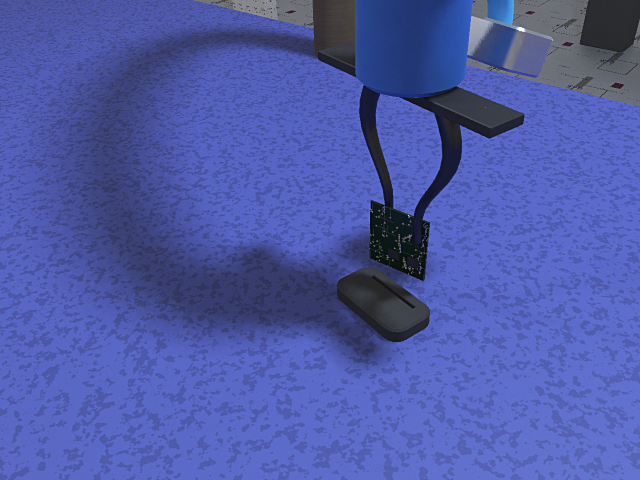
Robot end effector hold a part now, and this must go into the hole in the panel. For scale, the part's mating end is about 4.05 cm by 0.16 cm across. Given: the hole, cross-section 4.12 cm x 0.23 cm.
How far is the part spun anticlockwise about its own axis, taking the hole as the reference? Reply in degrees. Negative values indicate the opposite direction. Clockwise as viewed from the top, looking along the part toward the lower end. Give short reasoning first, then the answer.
Across its lower end, its midline runs from [370, 257] to [423, 280]
Matched to the hole, that would run from [376, 252] to [417, 286]
So it's rolled about 19° anticlockwise
Answer: +19
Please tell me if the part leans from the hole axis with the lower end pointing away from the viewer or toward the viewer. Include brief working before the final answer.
If it were straight, the part would be seen about 52° from end-on
It's seen about 46° from end-on
Its top leans 52 - 46 = 6° toward the viewer, so its lower end points away from the viewer
Answer: Away
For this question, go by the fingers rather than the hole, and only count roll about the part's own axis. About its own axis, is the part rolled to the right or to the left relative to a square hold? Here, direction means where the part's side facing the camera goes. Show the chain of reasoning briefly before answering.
Across its lower end, its midline runs from [370, 257] to [423, 280]
Square in the fingers, that would run from [376, 252] to [417, 286]
So it's rolled about 19° to the right
Answer: Right
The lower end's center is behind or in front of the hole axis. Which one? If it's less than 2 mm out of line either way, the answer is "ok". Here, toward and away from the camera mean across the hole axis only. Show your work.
Lower end at [396, 268], hole at [392, 290]
Gap along the axis ≈ 12.7 mm
Pushed straight in, it lands at [395, 283]
Its miss has a component of 7.2 px away from the viewer
Scale that way ≈ 0.97 px/mm
Offset = 7.2 / 0.97 = 7.4 mm
Answer: Behind
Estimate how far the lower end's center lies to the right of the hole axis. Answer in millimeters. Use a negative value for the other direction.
+2.0
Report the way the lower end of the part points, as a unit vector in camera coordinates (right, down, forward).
[0.03, 0.75, 0.66]
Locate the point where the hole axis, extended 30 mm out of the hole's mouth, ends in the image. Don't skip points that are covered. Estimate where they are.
[394, 254]
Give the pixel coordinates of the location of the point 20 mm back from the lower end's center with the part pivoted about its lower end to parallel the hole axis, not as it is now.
[397, 244]
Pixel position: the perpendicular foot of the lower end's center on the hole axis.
[393, 275]
